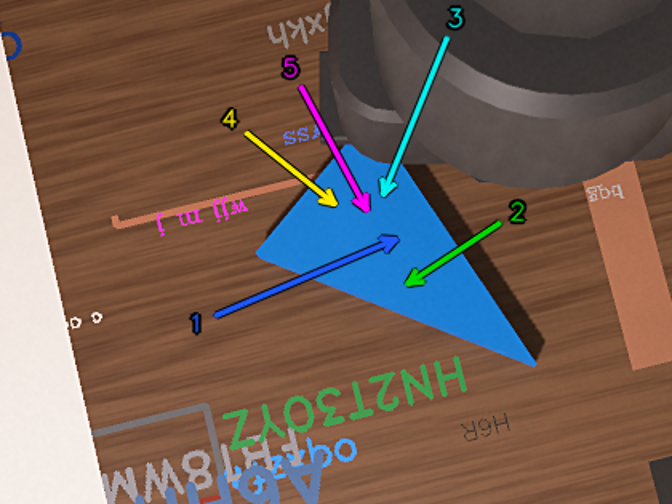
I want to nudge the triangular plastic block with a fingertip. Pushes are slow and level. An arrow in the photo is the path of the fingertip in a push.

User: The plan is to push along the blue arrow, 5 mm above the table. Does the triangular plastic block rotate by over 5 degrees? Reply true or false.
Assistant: true
